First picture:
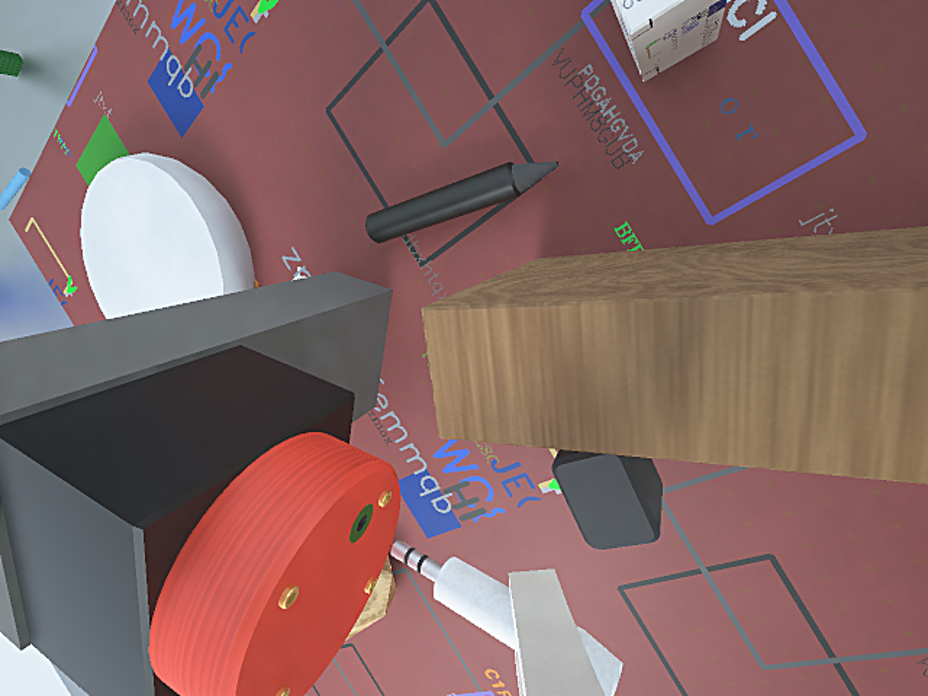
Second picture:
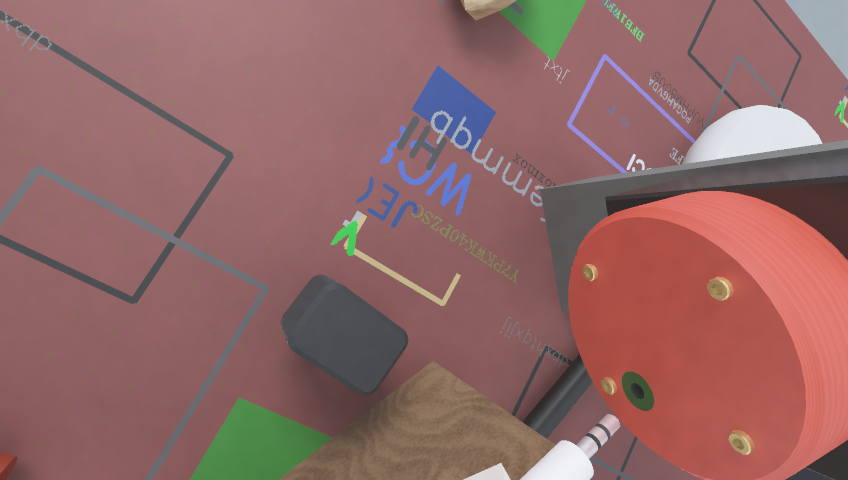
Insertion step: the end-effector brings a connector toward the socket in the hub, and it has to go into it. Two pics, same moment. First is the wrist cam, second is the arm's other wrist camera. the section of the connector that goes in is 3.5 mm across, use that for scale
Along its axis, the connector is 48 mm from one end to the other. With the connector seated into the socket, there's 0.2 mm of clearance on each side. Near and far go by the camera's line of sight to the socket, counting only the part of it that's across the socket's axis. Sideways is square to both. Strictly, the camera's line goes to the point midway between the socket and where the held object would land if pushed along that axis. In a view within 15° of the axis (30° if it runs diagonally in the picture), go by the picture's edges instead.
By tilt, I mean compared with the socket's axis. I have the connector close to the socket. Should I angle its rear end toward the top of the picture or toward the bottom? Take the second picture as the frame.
Top
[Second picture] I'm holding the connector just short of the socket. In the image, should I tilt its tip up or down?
Down
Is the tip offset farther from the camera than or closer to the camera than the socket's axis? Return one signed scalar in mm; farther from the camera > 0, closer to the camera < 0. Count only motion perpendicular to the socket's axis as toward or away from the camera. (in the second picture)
-2
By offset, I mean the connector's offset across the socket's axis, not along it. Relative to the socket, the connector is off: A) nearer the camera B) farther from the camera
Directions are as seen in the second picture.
A
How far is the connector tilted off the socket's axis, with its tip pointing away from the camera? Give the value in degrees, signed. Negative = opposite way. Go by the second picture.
4.1
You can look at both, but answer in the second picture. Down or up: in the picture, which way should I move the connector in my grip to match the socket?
up
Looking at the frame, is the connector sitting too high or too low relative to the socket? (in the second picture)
Too low
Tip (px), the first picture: (394, 546)
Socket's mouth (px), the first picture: (361, 523)
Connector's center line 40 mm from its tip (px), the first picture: (569, 652)
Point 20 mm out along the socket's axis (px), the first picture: (437, 563)
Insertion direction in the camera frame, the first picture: [-0.89, -0.31, 0.33]
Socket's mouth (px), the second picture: (637, 391)
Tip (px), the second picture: (614, 419)
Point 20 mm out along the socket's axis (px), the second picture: (568, 422)
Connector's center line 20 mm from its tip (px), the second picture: (556, 478)
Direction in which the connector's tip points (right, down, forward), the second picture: [0.78, -0.37, 0.51]
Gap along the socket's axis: 11 mm
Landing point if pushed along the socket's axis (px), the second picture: (649, 403)
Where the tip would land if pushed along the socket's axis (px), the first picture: (354, 525)
